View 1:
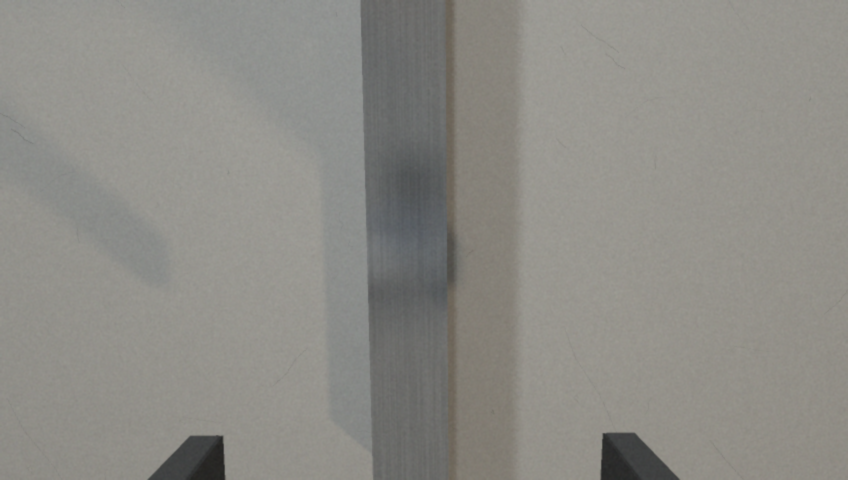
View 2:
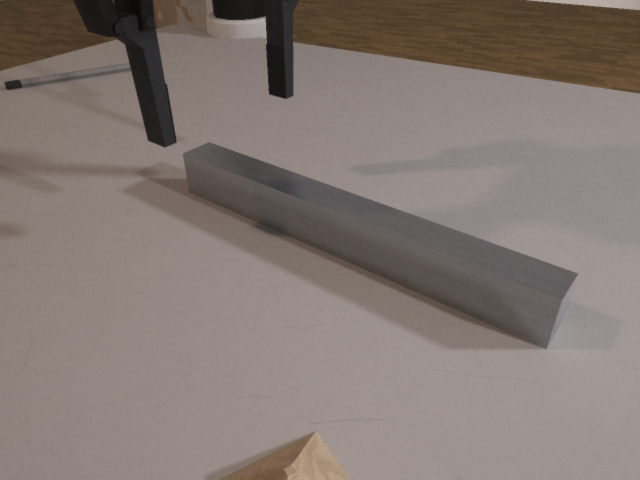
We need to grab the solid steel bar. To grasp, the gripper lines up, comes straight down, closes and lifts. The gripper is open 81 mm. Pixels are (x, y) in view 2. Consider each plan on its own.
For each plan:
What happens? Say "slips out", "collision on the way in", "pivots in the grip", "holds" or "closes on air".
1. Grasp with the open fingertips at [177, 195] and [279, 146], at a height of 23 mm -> pivots in the grip
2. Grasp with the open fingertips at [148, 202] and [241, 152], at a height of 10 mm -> pivots in the grip
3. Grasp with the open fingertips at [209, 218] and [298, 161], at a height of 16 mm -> pivots in the grip
